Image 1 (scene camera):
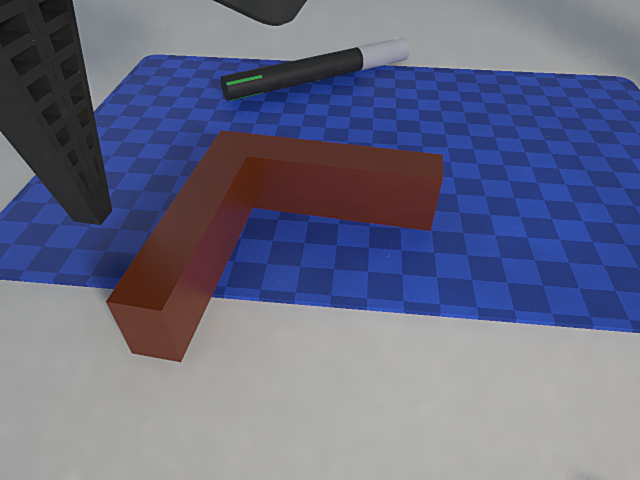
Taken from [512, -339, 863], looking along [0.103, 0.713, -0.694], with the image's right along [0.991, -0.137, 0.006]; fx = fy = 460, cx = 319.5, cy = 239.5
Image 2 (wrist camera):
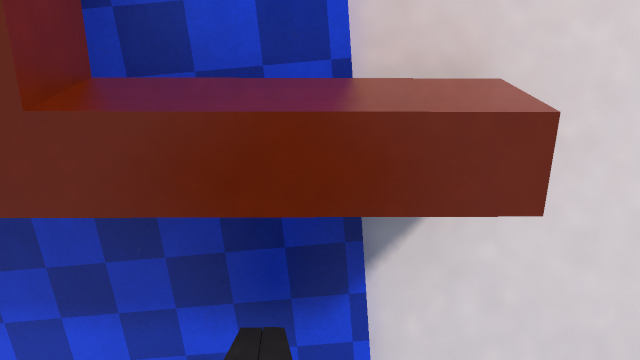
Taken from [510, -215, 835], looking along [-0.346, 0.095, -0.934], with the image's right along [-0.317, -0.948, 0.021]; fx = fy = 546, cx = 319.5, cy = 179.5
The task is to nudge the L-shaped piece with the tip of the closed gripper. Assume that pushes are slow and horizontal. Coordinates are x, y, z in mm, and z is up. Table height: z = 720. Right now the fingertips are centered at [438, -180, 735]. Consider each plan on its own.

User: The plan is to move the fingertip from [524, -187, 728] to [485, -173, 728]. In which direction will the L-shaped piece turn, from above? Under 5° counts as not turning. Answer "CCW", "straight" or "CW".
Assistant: straight

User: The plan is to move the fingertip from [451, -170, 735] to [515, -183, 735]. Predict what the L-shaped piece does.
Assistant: It slides along with almost no turn.

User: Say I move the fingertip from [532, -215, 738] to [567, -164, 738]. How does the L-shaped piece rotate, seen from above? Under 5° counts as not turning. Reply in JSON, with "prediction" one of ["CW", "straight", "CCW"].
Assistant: {"prediction": "CCW"}

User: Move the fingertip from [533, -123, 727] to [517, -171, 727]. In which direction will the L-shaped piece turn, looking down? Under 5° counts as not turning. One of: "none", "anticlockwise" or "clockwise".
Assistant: none

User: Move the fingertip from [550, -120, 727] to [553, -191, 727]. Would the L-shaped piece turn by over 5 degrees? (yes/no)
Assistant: yes

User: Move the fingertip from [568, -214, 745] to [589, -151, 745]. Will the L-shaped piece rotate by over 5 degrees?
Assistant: Yes.

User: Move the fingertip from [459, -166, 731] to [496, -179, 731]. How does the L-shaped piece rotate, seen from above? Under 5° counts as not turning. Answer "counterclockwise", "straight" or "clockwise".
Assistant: straight
